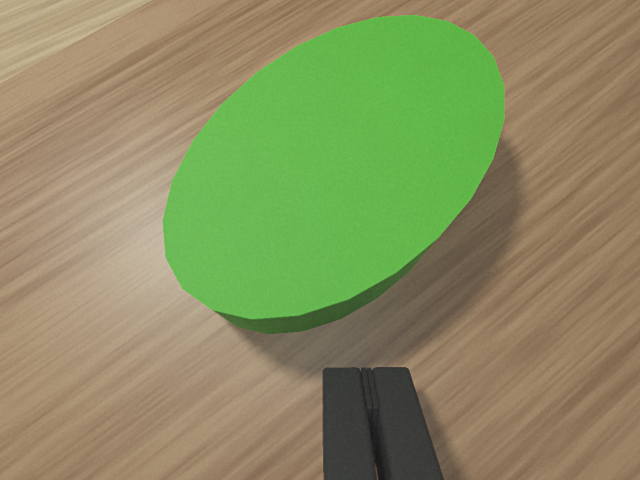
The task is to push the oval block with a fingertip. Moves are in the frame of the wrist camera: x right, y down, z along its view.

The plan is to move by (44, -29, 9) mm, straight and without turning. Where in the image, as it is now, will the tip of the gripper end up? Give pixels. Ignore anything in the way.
(497, 297)

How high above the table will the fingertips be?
12 mm

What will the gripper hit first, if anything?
Nothing

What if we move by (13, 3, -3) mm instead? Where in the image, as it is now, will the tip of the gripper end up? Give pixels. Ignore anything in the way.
(409, 408)
